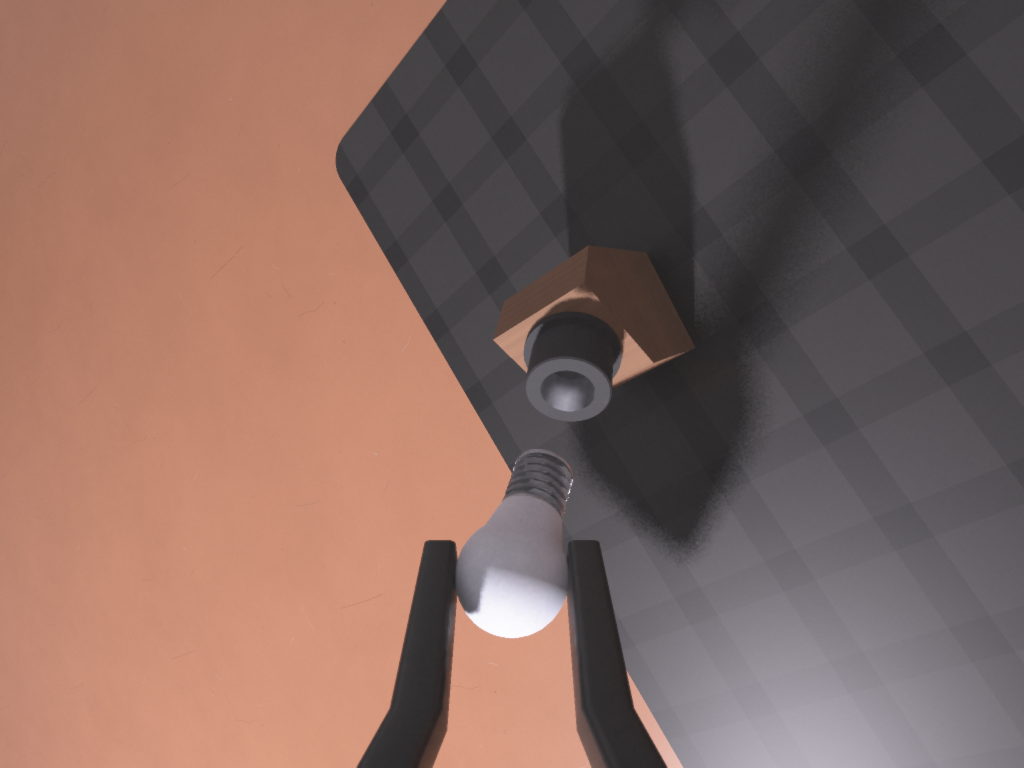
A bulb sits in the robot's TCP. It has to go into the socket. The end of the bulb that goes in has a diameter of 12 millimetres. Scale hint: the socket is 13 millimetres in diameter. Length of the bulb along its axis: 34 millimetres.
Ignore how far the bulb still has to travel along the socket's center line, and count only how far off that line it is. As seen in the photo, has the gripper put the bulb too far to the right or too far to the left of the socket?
It has put it too far to the left.
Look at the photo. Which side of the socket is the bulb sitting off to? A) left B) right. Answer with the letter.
A
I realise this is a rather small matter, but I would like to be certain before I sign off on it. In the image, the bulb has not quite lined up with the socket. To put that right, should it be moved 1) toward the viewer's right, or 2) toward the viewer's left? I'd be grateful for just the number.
1
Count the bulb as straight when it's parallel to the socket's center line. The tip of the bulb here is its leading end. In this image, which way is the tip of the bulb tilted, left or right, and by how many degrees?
Right, 7 degrees
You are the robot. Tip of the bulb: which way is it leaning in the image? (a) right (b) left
a
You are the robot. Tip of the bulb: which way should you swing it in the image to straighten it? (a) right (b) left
b
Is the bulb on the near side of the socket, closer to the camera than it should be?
Yes
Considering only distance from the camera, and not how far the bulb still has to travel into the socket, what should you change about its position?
Move it farther from the camera
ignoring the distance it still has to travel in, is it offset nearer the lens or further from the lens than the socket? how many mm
nearer the lens, 4.4 mm
